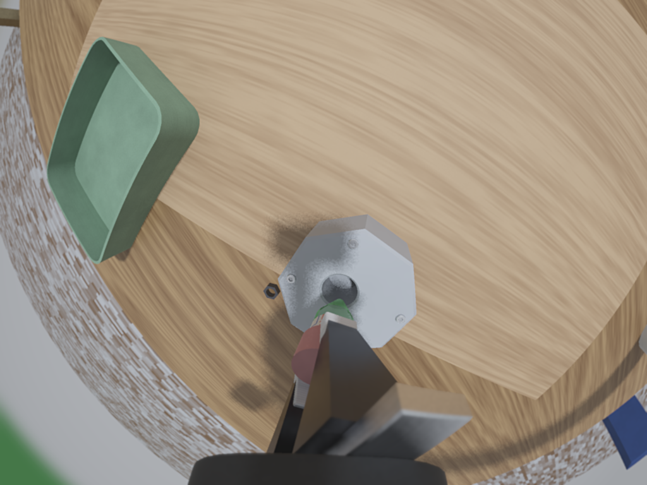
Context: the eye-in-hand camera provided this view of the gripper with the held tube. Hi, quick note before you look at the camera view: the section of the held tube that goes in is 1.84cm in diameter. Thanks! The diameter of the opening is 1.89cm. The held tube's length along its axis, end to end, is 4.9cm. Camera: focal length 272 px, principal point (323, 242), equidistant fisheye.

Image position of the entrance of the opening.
(339, 292)
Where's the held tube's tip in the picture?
(339, 302)
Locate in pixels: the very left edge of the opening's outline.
(321, 287)
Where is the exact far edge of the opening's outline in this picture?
(335, 306)
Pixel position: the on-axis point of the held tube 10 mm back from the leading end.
(336, 313)
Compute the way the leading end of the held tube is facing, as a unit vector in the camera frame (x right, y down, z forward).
[0.20, -0.34, 0.92]
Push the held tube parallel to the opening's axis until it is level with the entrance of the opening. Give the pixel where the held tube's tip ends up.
(340, 301)
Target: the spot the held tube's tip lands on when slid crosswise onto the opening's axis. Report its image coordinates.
(338, 293)
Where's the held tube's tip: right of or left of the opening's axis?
Right
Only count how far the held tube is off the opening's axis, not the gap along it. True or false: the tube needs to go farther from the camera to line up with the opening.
False
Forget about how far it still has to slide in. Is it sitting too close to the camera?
No
